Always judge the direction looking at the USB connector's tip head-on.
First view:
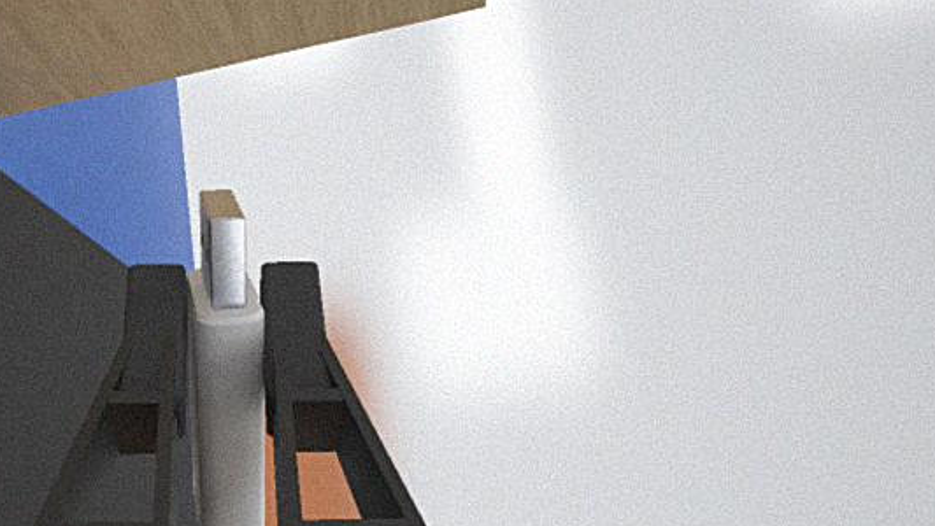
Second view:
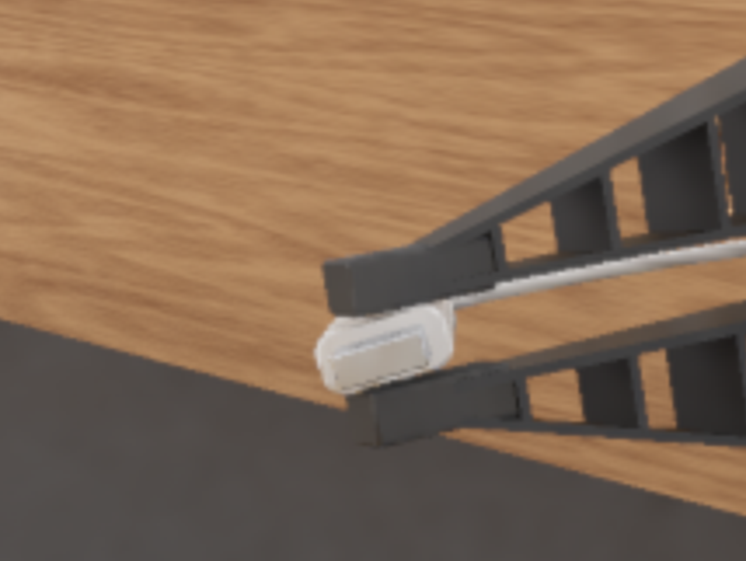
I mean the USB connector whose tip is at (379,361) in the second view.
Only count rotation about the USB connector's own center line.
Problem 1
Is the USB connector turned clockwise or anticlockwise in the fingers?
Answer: anticlockwise
